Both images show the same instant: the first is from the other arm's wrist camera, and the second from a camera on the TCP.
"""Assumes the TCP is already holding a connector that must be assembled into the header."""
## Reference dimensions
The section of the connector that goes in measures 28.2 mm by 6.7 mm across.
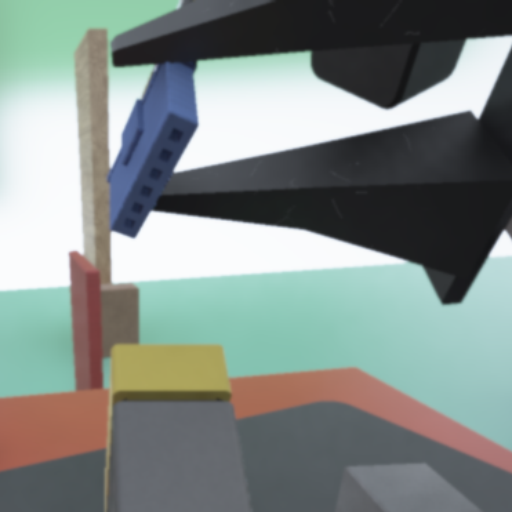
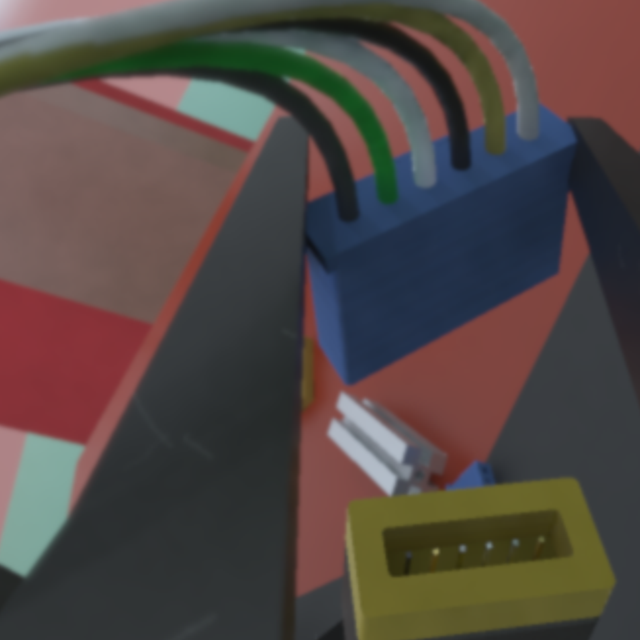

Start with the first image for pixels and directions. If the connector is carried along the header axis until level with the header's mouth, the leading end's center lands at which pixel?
x=171, y=379
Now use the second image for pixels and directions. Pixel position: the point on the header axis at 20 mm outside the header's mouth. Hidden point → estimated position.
x=495, y=467
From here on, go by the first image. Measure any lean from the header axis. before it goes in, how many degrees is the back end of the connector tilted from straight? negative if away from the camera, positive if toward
+6.1°
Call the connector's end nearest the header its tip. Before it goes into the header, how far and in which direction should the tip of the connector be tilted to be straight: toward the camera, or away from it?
6.1° toward the camera
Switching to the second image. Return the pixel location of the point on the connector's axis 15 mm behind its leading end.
x=443, y=208
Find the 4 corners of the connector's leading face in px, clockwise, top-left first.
x=317, y=342, x=523, y=237, x=561, y=273, x=347, y=390
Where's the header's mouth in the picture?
x=477, y=542
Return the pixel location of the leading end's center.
x=443, y=306
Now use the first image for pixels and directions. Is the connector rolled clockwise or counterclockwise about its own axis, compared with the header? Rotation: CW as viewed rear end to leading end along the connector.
Counterclockwise
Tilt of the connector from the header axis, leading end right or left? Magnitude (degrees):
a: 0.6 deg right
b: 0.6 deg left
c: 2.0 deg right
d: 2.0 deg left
d
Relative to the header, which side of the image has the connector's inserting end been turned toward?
Left
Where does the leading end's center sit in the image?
x=150, y=183
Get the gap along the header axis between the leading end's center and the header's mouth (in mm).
55.5 mm
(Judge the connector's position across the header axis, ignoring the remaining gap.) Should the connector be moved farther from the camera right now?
Yes
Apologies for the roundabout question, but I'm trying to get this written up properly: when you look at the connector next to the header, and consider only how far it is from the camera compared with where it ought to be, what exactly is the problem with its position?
It's too close to the camera
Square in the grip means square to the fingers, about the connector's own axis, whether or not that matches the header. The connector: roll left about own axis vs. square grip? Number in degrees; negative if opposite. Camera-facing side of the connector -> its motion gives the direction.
-28.2
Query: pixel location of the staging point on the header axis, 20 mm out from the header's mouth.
x=148, y=345
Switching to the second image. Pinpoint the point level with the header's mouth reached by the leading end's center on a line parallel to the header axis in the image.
x=404, y=560
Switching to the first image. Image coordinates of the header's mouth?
x=154, y=426
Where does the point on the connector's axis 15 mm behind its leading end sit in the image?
x=148, y=138
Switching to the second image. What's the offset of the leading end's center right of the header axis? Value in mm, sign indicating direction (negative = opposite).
-10.0
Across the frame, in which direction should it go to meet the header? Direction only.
right
